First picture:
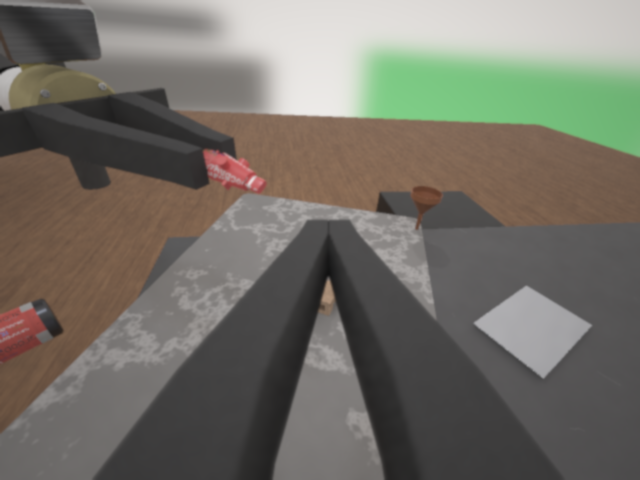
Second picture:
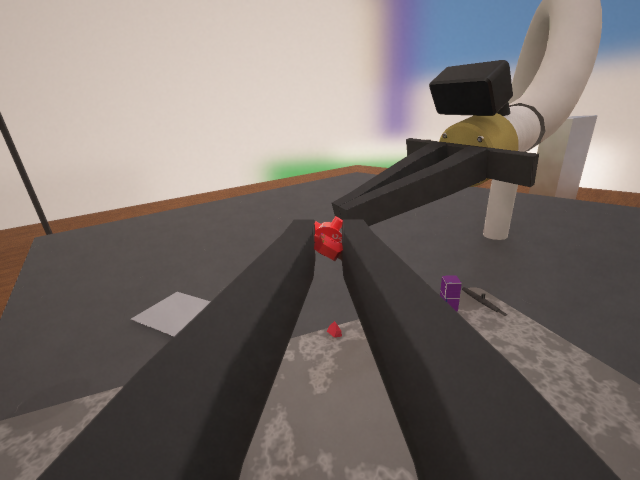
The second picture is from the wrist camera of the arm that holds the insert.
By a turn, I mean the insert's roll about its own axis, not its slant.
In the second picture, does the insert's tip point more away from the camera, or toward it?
Away

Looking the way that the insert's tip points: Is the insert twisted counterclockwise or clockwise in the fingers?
Clockwise
